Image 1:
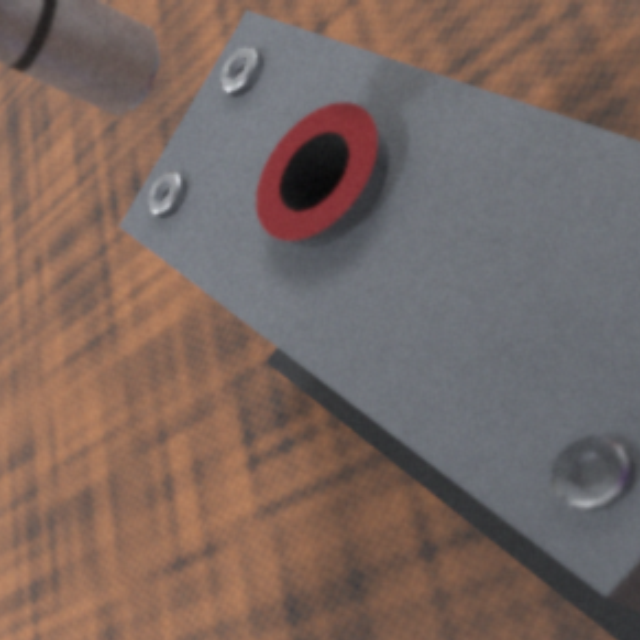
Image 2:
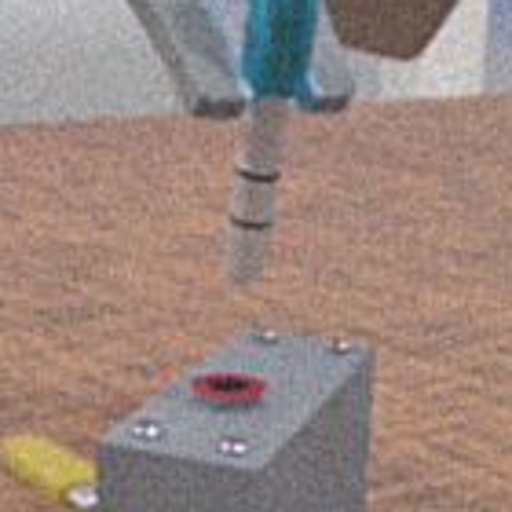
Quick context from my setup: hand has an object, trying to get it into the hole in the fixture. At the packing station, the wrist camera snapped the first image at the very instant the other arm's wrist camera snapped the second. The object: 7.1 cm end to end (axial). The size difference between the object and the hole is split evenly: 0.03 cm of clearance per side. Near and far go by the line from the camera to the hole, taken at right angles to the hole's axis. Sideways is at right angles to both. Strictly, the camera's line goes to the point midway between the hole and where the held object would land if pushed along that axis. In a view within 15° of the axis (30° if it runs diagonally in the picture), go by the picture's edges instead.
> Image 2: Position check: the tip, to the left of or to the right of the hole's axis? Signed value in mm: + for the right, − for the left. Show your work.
Tip at (242,275), hole at (228,385)
Gap along the axis ≈ 18.1 mm
Pushed straight in, it lands at (236,390)
Its miss has a component of 8.6 px to the right
Scale that way ≈ 6.49 px/mm
Offset = 8.6 / 6.49 = 1.3 mm
Final answer: 1.3
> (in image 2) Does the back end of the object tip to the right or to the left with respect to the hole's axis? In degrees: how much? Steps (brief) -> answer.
Tip at (242,275)
30 mm back along its center line: (271,86)
If it were straight, that would be at (251,77)
The difference has a component of 19.7 px to the right
At about 6.92 px/mm, that's 19.7 / 6.92 = 2.8 mm
Its back end leans asin(2.8 / 30) = 5° that way, so its tip points to the left
Final answer: 5° right
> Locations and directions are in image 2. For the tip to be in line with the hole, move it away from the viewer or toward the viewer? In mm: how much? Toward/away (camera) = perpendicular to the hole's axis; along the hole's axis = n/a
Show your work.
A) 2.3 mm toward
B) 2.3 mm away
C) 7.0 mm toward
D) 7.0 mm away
Image 2: tip at (242,275), hole at (228,385)
Image 1: tip at (142,77), hole at (313,172)
Let g be the gap along the axis, d the offset away from image 2's camera, and s the offset to the right in image 2
s ≈ 1.3 mm
In image 2 it looks 16.5 mm out along the axis: 0.95 g + 0.32 d = 16.5
In image 1 it looks 14.4 mm out along the axis: 0.74 g - 0.6 d - 0.29 s = 14.4
Solving: g = 18.1 mm, d = -2.3 mm
Final answer: B
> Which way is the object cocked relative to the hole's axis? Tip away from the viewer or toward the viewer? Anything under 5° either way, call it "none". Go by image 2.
away
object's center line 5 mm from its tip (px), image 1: (84,49)
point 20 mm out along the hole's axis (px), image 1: (149,42)
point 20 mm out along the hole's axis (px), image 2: (234,260)
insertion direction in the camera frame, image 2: [-0.03, 0.98, 0.21]
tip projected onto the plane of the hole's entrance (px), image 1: (288,187)
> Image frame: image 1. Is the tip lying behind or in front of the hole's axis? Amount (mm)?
1.4 mm behind
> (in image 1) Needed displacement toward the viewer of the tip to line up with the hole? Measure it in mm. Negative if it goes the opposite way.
1.4
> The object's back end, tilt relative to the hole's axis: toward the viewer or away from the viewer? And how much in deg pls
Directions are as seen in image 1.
7° away
